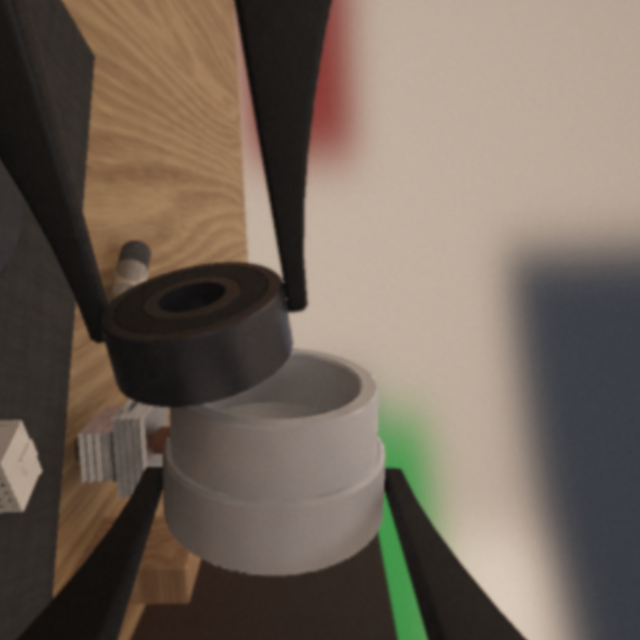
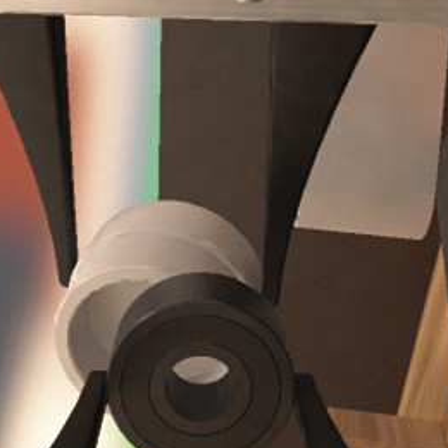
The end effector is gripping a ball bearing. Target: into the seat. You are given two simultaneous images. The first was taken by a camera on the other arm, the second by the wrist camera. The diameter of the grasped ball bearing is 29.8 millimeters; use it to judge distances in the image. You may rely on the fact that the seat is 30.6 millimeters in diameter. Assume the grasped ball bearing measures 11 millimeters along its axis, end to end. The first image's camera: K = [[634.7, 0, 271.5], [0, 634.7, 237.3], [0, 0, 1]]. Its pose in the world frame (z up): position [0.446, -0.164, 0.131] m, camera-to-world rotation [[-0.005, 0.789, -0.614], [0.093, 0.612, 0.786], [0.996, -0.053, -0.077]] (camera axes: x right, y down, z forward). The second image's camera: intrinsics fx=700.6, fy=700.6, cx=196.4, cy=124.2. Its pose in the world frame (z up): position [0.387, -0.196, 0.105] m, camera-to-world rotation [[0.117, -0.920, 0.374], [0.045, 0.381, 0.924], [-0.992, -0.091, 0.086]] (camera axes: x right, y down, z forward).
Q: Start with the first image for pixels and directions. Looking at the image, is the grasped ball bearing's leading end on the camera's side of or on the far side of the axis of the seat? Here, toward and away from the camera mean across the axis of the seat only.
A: camera's side
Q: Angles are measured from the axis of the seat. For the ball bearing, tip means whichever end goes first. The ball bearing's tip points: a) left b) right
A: b
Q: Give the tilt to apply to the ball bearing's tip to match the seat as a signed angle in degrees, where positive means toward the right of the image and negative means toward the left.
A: -10°
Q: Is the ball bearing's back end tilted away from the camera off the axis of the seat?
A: no
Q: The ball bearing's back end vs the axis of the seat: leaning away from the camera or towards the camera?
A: towards
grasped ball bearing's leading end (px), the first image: [205, 355]
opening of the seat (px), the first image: [273, 380]
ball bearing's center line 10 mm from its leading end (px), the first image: [192, 300]
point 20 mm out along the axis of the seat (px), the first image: [274, 271]
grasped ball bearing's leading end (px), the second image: [200, 353]
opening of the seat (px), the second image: [147, 352]
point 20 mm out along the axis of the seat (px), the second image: [116, 432]
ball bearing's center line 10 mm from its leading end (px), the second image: [200, 386]
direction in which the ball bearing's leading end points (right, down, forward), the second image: [0.01, -0.19, 0.98]
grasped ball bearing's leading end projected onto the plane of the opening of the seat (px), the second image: [207, 328]
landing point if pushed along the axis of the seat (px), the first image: [205, 395]
